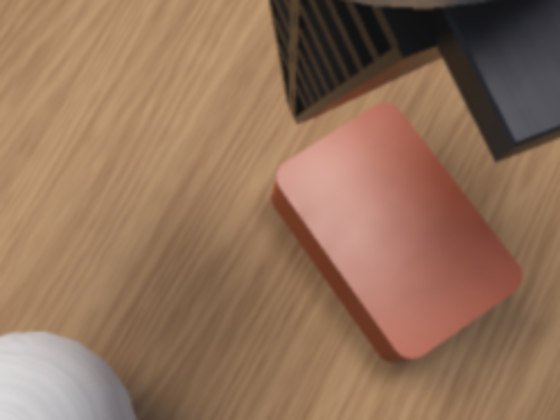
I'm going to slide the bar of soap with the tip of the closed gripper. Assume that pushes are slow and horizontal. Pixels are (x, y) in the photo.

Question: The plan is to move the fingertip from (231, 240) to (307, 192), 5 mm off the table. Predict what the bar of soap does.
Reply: It slides, and turns clockwise by about 15° (seen from above).
